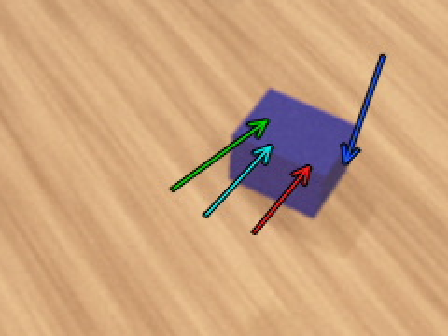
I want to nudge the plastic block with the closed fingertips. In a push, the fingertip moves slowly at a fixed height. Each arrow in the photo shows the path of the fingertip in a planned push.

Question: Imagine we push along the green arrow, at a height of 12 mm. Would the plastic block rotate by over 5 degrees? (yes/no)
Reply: yes
